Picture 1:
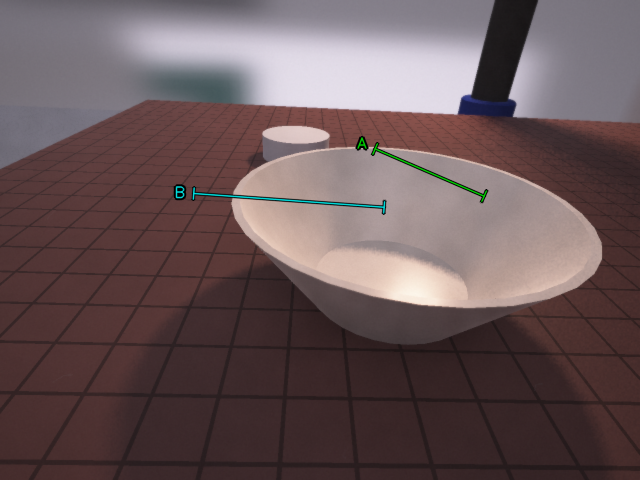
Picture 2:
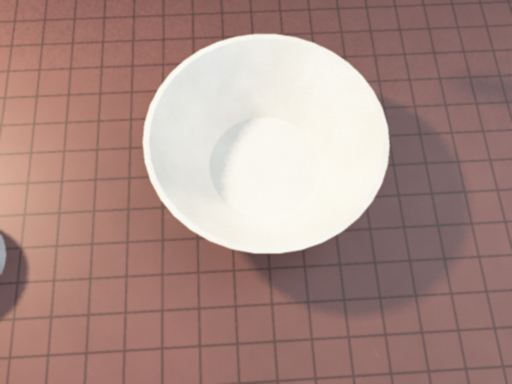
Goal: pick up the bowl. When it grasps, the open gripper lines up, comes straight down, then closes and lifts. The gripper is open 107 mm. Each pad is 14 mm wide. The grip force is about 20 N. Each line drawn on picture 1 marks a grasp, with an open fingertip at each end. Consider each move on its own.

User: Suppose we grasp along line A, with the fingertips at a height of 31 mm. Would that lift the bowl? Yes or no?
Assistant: No

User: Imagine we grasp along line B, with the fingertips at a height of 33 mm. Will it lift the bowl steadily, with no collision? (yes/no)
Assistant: no
